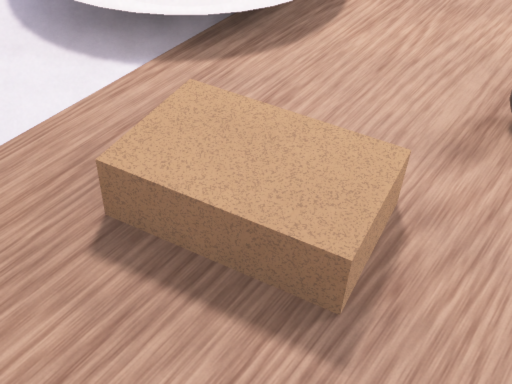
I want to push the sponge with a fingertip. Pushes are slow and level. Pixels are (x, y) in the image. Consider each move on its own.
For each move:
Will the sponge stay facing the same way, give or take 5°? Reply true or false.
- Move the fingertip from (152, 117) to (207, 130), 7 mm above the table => false
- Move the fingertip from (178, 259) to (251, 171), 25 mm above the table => true
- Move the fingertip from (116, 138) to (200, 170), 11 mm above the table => true
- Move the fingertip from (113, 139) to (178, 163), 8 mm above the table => true
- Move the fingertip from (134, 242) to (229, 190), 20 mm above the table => true
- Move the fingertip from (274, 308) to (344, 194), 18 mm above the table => false
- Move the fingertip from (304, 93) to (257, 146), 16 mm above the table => false
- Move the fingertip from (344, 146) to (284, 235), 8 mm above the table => false
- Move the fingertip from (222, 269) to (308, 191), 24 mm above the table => false
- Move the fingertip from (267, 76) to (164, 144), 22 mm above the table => false
